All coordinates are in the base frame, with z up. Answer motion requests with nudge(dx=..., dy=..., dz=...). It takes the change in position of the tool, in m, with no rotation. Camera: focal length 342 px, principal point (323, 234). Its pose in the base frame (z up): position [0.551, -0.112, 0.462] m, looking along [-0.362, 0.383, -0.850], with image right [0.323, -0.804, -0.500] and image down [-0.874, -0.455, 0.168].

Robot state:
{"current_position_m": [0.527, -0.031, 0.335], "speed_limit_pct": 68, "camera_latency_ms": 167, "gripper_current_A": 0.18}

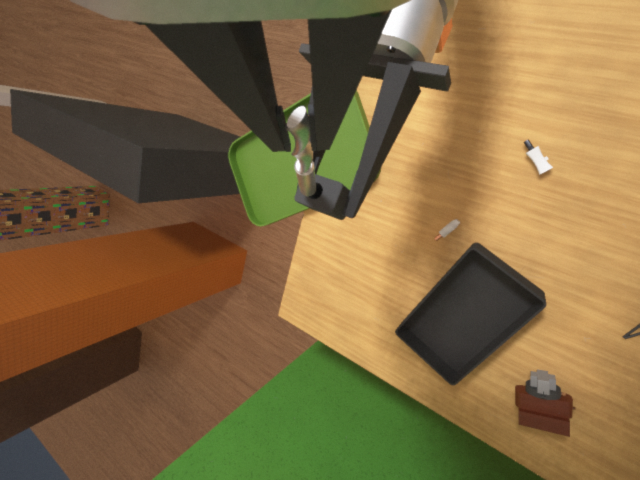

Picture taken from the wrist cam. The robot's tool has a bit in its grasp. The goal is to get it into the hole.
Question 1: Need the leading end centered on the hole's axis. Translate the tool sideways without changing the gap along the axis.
nudge(dx=0.001, dy=-0.002, dz=0.000)
